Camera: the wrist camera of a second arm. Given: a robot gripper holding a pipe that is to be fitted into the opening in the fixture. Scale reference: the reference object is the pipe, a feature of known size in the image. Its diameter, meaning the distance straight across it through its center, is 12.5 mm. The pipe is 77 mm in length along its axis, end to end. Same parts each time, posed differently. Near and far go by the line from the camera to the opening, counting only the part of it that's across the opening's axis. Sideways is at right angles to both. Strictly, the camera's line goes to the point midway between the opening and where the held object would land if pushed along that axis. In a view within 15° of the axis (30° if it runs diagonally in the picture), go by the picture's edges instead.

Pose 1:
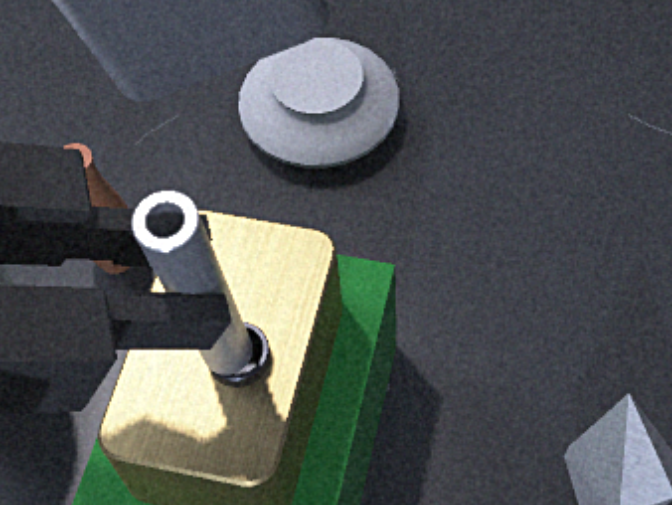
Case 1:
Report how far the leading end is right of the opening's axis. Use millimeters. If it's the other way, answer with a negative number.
-2.2
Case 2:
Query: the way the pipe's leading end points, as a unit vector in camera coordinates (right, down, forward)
[0.02, 0.44, 0.90]

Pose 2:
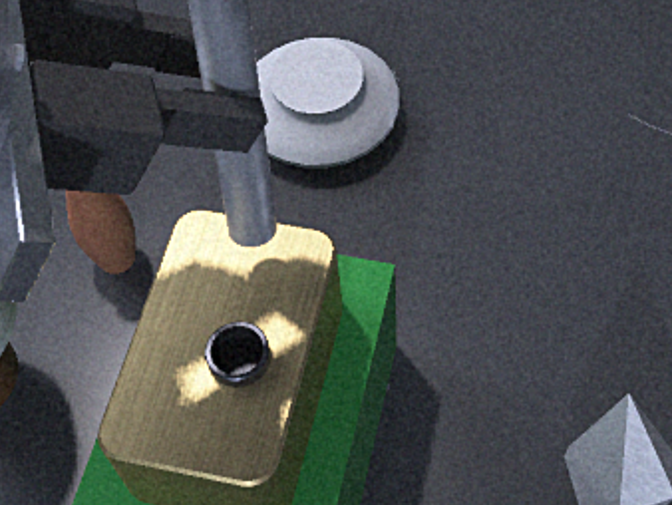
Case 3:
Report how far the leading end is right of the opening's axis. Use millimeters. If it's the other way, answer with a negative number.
11.6
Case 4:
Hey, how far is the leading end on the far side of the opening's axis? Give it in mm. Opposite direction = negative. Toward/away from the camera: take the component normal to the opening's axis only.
26.1
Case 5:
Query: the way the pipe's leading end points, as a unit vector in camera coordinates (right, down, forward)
[0.01, 0.70, 0.72]

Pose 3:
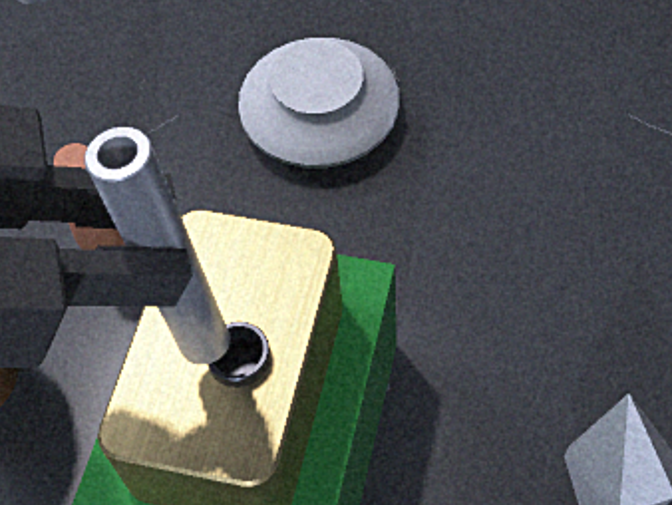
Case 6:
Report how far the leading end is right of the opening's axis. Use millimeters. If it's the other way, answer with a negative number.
-6.7
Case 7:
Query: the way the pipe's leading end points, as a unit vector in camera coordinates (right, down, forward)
[0.07, 0.56, 0.83]

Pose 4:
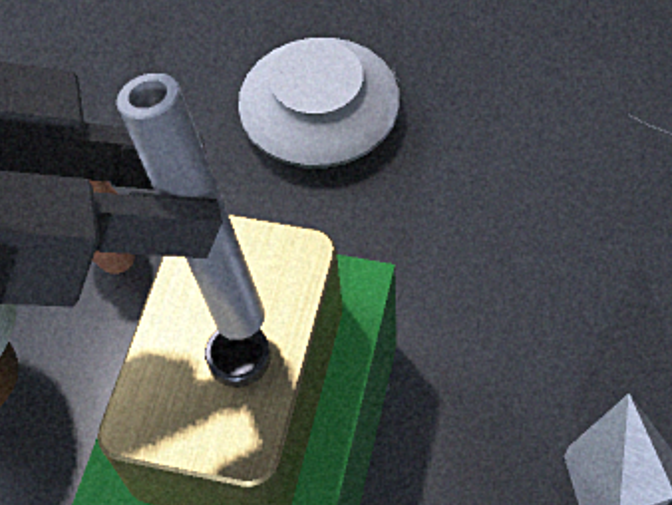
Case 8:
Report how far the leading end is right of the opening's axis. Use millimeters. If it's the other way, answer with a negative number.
3.1
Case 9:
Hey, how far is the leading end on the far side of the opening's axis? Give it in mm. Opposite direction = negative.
3.9
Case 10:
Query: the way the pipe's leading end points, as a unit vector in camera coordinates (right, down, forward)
[0.13, 0.64, 0.76]

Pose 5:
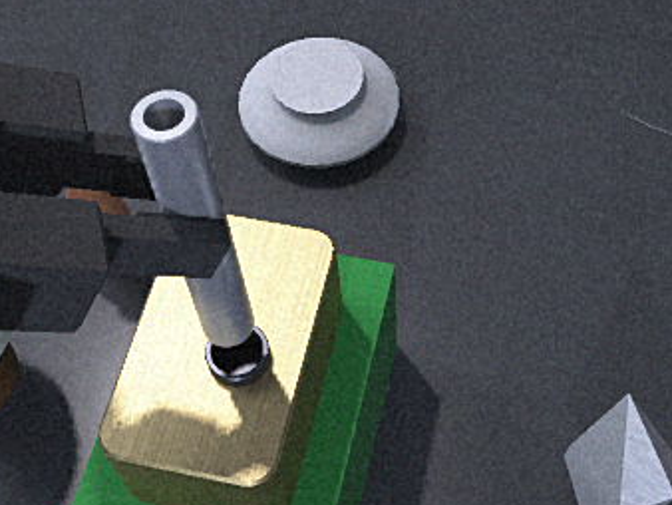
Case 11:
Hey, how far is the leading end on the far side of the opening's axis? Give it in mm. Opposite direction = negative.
0.0
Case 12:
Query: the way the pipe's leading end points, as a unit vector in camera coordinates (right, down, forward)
[0.03, 0.58, 0.81]

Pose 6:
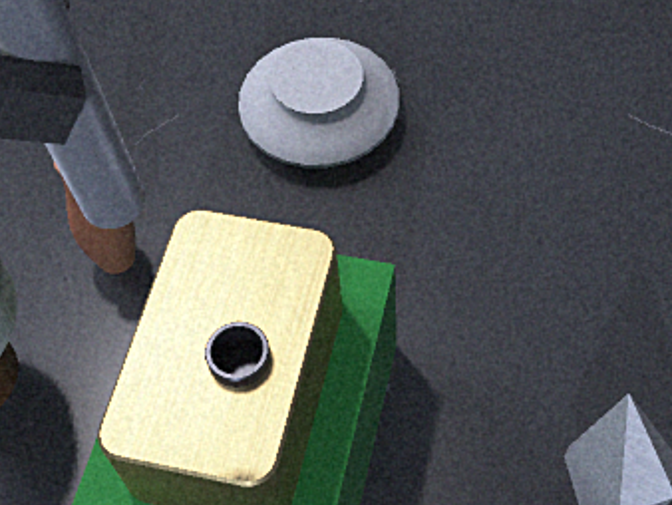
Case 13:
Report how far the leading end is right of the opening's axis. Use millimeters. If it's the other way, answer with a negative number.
-13.9
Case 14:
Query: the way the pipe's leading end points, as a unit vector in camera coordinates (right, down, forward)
[0.02, 0.49, 0.87]

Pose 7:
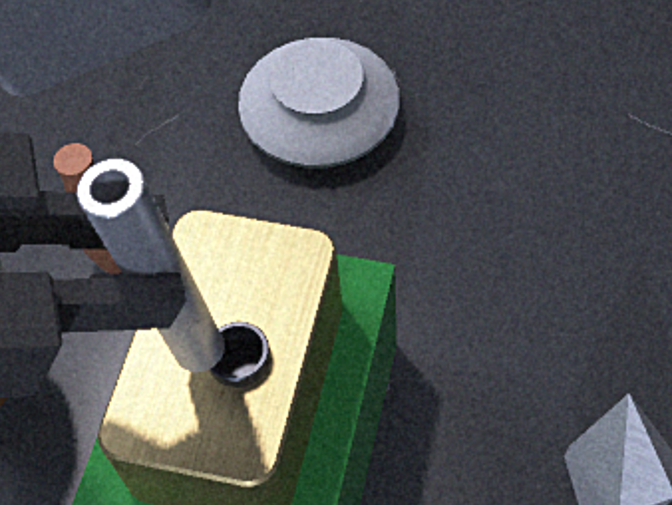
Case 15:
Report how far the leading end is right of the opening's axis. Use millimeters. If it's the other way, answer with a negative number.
-8.5
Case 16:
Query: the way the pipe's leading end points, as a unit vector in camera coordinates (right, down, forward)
[0.06, 0.50, 0.86]

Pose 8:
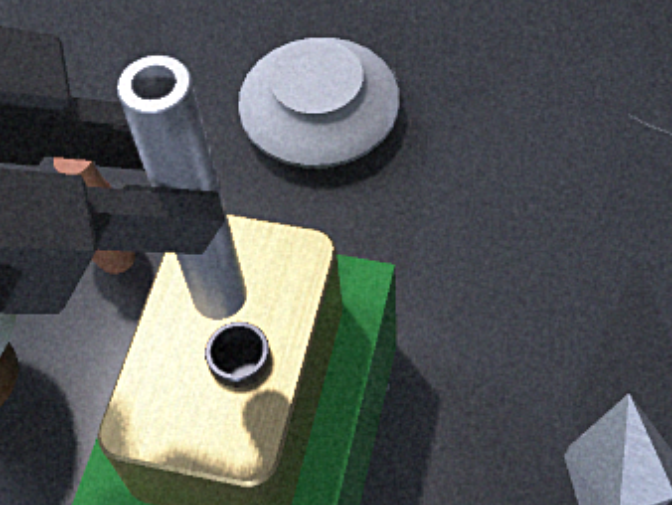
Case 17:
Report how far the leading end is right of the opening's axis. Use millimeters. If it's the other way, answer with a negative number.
0.0
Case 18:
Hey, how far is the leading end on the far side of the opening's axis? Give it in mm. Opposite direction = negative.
0.0
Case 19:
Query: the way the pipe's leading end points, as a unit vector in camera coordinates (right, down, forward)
[0.01, 0.54, 0.84]
